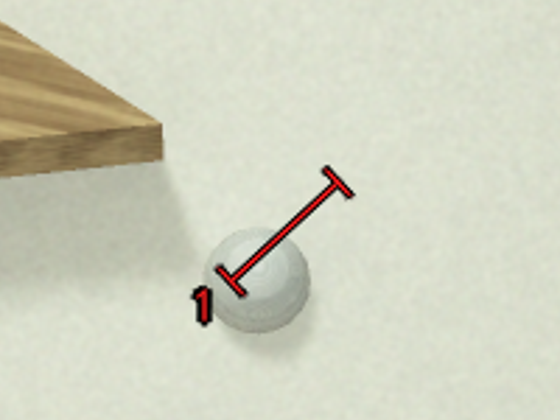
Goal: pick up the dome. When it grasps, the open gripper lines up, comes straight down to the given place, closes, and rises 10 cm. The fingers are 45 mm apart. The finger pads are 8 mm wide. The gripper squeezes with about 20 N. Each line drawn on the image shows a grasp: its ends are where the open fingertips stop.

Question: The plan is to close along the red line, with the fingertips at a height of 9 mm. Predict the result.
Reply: A finger hits the dome on the way in.
